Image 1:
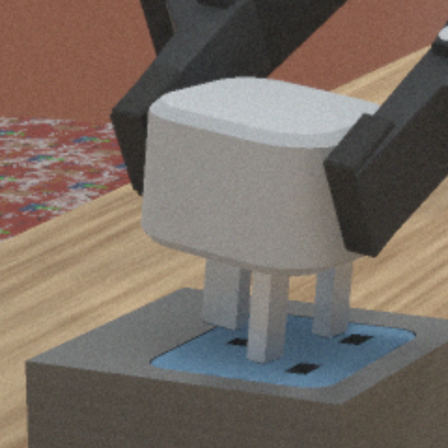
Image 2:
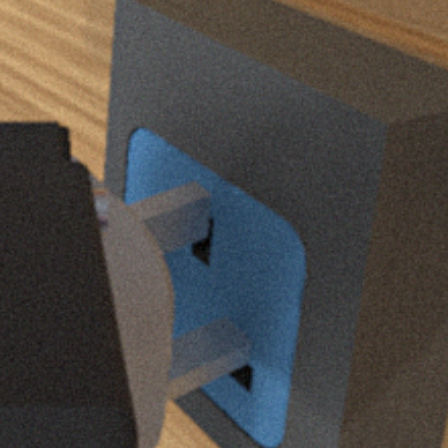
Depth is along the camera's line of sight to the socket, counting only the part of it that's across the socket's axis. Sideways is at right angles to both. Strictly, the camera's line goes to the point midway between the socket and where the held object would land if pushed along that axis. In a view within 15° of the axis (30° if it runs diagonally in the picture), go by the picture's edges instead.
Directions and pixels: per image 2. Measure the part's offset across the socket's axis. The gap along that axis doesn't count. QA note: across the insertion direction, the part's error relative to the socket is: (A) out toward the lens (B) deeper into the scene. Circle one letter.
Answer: A
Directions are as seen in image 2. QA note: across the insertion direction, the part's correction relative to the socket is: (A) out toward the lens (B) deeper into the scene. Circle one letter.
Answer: B
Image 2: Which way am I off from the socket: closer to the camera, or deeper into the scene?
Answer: Closer to the camera.
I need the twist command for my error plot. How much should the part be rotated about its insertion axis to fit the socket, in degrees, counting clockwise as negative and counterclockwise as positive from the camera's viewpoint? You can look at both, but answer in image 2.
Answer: 6°
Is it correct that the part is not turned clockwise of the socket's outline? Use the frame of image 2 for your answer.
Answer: No
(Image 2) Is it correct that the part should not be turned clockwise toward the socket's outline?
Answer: Yes
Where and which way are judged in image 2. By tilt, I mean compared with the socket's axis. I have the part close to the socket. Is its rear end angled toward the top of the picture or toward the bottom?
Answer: Bottom
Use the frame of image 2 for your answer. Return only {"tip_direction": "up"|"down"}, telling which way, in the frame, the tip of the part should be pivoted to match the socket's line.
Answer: {"tip_direction": "down"}
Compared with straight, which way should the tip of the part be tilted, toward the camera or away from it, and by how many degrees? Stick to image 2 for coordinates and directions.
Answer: Away from the camera, 4°
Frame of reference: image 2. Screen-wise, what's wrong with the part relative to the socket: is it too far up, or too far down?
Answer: It's too far up on the screen.
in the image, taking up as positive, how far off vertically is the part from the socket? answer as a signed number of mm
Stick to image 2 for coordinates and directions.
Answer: +5 mm
